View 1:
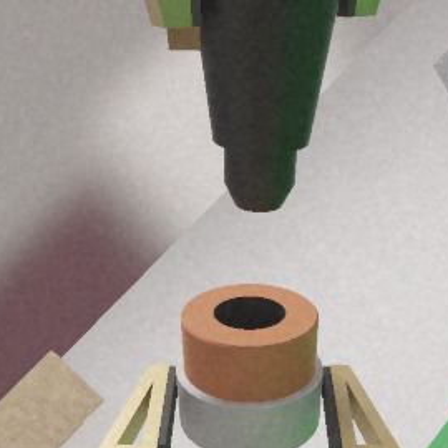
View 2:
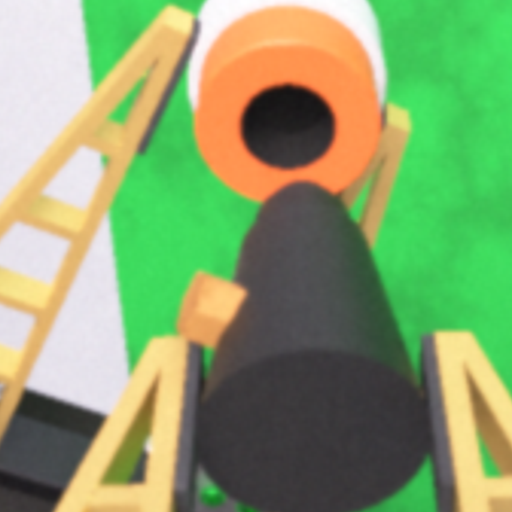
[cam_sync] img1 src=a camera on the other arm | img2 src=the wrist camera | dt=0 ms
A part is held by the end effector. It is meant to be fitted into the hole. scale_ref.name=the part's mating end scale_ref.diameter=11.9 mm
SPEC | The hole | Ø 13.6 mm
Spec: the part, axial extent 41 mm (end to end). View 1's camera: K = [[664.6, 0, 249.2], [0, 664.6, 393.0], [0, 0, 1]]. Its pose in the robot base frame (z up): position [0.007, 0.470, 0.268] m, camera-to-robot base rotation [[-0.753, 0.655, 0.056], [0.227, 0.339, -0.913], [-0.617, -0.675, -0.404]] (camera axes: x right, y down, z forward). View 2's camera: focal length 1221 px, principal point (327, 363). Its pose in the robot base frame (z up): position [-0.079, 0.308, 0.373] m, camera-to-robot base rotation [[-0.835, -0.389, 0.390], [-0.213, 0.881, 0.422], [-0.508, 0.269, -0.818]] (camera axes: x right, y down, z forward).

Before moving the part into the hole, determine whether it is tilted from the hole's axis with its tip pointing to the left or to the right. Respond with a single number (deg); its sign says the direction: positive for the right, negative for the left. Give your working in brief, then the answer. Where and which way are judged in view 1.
Tip at (258, 204)
20 mm back along its center line: (263, 75)
If it were straight, that would be at (259, 75)
The difference has a component of 3.5 px to the right
At about 6.55 px/mm, that's 3.5 / 6.55 = 0.5 mm
Its back end leans asin(0.5 / 20) = 1° that way, so its tip points to the left
Answer: -1
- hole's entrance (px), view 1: (249, 312)
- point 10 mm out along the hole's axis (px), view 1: (249, 261)
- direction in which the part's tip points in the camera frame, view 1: [-0.03, 0.81, 0.58]
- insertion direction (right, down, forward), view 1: [0.00, 0.83, 0.56]
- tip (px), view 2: (302, 206)
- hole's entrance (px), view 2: (288, 127)
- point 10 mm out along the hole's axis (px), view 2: (288, 165)
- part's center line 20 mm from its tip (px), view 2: (307, 306)
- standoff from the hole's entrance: 20.2 mm
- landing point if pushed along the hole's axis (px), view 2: (300, 127)
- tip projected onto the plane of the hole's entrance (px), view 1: (257, 310)

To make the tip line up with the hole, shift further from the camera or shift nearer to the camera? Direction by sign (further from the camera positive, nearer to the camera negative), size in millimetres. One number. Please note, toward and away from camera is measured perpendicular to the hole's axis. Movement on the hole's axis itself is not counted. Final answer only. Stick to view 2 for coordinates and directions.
0.0
